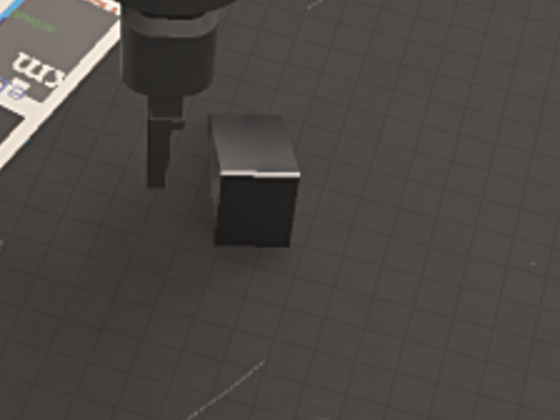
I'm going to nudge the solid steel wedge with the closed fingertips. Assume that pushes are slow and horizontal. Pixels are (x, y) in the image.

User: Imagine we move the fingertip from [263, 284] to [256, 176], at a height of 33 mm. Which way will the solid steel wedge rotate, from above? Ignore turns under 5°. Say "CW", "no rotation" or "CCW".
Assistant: no rotation
